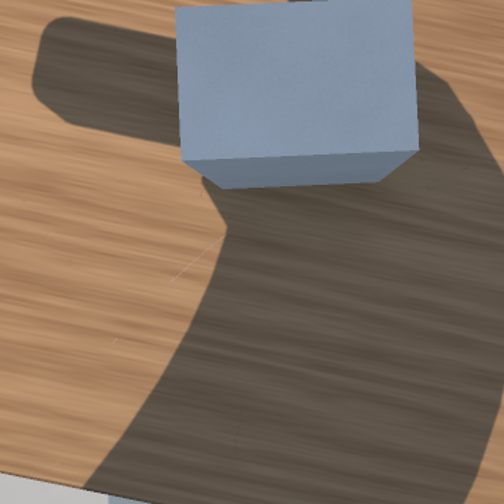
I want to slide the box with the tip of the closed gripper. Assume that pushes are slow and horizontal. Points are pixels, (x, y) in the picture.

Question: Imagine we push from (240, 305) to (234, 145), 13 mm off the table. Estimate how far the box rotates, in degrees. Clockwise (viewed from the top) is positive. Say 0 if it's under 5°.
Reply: 21
